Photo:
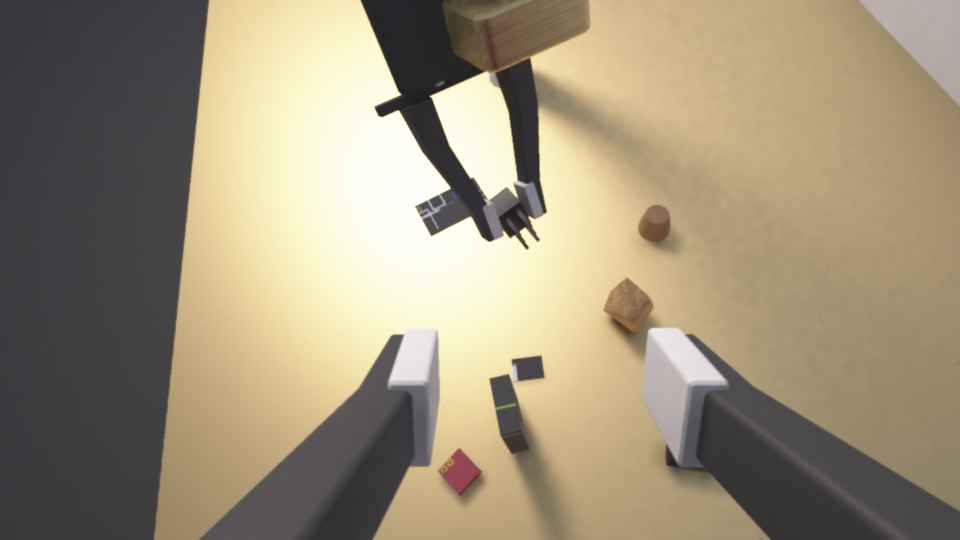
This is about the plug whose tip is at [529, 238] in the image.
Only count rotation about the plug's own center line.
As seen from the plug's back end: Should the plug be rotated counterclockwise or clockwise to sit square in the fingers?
Counterclockwise
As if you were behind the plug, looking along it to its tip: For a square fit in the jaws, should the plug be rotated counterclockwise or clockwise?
Counterclockwise
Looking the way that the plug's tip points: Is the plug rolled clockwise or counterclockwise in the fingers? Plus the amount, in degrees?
16 degrees clockwise
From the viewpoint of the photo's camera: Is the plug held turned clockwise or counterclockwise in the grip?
Counterclockwise
